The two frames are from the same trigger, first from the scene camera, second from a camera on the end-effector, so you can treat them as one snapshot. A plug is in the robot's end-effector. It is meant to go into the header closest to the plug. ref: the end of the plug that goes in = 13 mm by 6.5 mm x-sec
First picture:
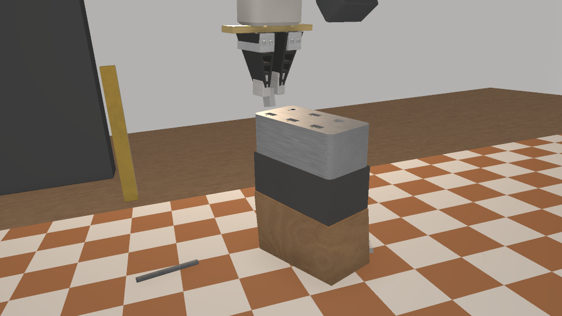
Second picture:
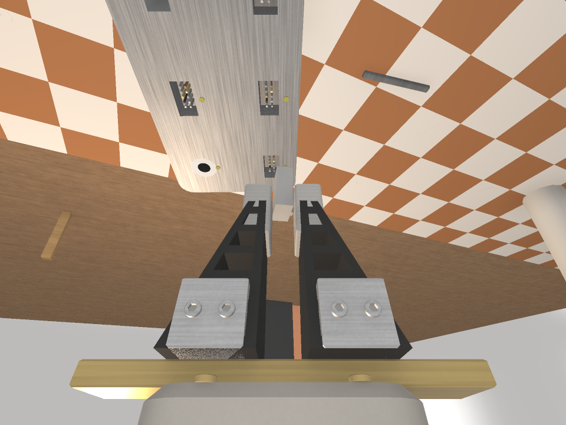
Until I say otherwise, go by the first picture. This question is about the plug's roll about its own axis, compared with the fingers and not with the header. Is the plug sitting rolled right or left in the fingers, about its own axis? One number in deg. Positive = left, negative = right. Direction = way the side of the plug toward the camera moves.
8
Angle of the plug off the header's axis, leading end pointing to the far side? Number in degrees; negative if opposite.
-10
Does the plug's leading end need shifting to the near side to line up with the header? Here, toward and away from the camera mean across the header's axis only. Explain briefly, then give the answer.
The first picture: leading end at [269, 106], header at [271, 114]
The second picture: leading end at [282, 175], header at [271, 166]
Let g be the gap along the axis, d the offset away from the first picture's camera, and s the offset to the right in the first picture
s ≈ -1.1 mm
In the first picture it looks 8.0 mm out along the axis: 0.97 g + 0.24 d = 8.0
In the second picture it looks 4.7 mm across the axis (right is positive): -0.6 d - 0.8 s = 4.7
Solving: g = 9.8 mm, d = -6.4 mm
Answer: no
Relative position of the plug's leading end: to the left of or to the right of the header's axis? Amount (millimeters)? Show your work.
Leading end at [269, 106], header at [271, 114]
Gap along the axis ≈ 9.8 mm
Pushed straight in, it lands at [270, 115]
Its miss has a component of 1.1 px left
Scale that way ≈ 0.95 px/mm
Offset = 1.1 / 0.95 = 1.2 mm
Answer: left, 1.2 mm
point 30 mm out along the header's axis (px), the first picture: [270, 85]
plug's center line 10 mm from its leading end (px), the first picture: [268, 96]
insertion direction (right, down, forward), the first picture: [0.02, 0.94, 0.34]
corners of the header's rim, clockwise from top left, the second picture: [263, 155], [279, 155], [279, 177], [264, 177]
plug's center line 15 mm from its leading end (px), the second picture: [282, 205]
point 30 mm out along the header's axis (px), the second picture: [271, 218]
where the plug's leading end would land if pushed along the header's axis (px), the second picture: [282, 159]
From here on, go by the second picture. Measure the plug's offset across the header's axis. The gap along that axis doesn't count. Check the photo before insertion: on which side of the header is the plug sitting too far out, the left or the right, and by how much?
The right, 4.9 mm
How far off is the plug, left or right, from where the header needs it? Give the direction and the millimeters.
4.9 mm right
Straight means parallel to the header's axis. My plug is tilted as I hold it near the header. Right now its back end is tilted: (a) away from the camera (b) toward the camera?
a
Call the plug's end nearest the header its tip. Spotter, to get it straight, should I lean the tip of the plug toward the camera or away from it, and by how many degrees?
Away from the camera, 11°
